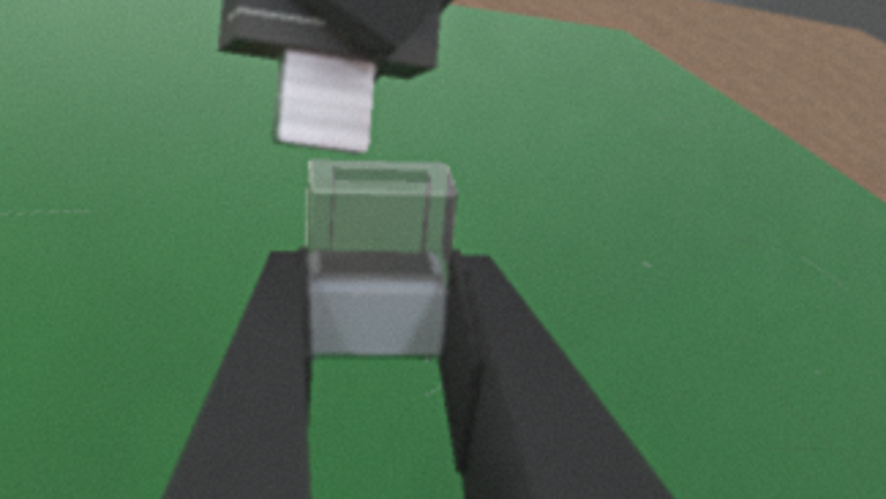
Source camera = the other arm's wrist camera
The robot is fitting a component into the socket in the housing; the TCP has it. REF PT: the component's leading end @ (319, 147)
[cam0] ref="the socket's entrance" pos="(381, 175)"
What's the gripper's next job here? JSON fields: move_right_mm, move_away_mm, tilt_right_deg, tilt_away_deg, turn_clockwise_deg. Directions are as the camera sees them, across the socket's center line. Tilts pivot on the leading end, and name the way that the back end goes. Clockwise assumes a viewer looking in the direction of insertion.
{"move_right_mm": 7.7, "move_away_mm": 1.1, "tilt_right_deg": -1, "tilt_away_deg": -30, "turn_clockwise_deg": 14}

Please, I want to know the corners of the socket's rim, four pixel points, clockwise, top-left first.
(333, 168), (427, 170), (431, 182), (334, 180)

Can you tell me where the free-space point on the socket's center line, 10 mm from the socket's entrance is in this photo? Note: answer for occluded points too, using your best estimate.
(387, 97)

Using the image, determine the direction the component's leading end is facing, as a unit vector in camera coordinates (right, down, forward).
[-0.09, 0.99, -0.11]

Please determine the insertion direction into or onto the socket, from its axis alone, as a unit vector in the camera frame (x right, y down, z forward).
[-0.03, 0.91, 0.40]

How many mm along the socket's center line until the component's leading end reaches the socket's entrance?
3.6 mm

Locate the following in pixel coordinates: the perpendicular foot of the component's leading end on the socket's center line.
(383, 147)
